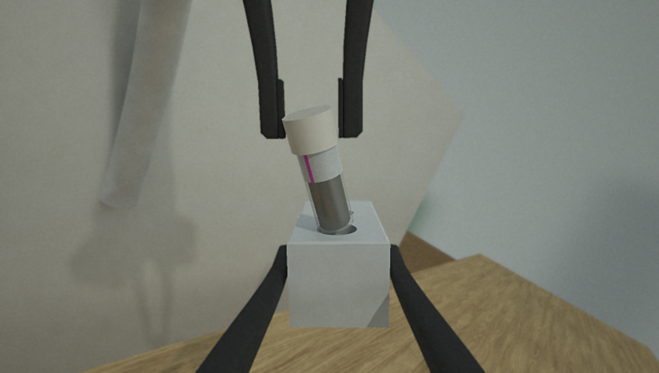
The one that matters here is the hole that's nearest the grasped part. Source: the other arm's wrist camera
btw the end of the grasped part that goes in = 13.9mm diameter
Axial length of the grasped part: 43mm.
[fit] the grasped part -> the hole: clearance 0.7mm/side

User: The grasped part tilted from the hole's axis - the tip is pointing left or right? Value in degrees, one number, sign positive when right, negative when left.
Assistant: 12

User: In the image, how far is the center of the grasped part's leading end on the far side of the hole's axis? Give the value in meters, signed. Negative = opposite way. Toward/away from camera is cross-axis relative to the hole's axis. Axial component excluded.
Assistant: -0.0016

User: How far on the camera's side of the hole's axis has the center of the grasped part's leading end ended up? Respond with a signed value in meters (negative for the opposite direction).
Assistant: 0.0016

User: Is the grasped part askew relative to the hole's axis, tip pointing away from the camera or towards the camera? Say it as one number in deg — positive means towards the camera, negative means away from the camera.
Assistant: -14

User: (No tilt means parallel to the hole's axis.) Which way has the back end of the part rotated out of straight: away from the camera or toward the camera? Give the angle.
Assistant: Toward the camera, 14°
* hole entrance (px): [336, 228]
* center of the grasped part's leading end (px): [336, 224]
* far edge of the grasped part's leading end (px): [335, 216]
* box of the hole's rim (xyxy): [316, 223, 356, 235]
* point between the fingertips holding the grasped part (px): [311, 138]
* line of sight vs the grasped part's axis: 61°
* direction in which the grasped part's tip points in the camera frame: [0.23, 0.89, 0.38]
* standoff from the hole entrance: 0.0021 m
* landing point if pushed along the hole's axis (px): [336, 230]
